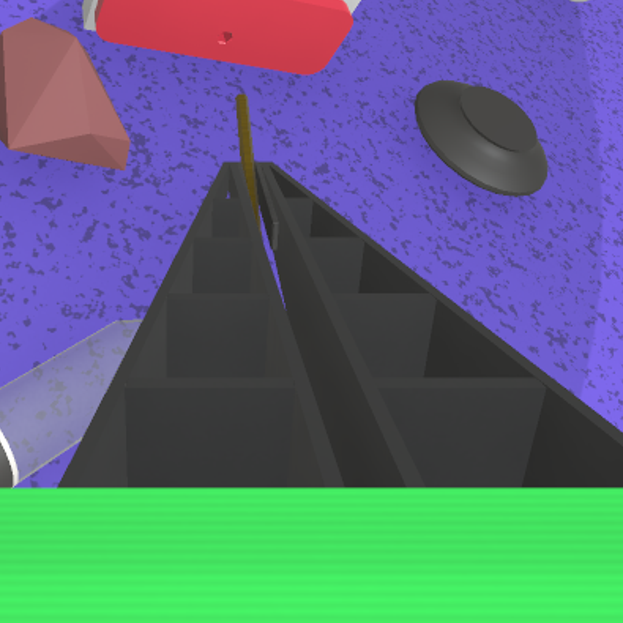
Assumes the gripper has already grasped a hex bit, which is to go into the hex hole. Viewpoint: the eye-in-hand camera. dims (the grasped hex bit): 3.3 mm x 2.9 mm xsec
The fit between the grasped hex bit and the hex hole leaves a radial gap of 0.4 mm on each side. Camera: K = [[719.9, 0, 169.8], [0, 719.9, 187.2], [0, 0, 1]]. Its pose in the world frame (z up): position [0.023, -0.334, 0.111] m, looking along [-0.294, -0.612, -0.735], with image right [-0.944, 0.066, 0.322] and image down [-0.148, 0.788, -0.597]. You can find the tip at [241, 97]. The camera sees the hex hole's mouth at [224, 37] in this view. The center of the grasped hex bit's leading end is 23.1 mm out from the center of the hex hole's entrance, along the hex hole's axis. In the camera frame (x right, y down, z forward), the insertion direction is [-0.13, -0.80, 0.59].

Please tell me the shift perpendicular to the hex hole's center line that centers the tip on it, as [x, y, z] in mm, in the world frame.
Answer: [0.3, 0.0, -0.2]
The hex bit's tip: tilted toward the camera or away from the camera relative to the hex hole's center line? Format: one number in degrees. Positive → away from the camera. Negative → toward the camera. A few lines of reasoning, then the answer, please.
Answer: Tip at [241, 97]
30 mm back along its center line: [249, 184]
If it were straight, that would be at [265, 188]
The difference has a component of 6.5 px toward the camera
At about 2.43 px/mm, that's 6.5 / 2.43 = 2.7 mm
Its rear end leans asin(2.7 / 30) = 5° that way, so its tip points away from the camera
Answer: 5
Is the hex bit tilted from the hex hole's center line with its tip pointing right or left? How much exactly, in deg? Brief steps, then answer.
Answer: Tip at [241, 97]
30 mm back along its center line: [249, 184]
If it were straight, that would be at [265, 188]
The difference has a component of 14.2 px left
At about 4.27 px/mm, that's 14.2 / 4.27 = 3.3 mm
Its rear end leans asin(3.3 / 30) = 6° that way, so its tip points right
Answer: Right, 6°
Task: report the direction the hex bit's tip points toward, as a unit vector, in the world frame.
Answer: [-0.07, -1.00, -0.01]
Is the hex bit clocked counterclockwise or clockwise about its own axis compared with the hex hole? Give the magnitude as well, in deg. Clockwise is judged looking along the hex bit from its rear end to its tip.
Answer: Unclear from this view: somewhere between 17° clockwise and 25° counterclockwise. I'd look again from closer, or from another side.
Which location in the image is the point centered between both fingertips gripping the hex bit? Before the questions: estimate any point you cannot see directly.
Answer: [247, 173]
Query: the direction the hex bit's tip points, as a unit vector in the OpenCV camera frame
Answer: [0.00, -0.77, 0.64]
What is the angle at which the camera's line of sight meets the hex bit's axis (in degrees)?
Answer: 43°
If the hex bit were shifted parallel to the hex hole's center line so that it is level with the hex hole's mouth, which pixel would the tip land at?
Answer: [225, 37]
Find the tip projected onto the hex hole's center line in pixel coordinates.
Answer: [240, 97]
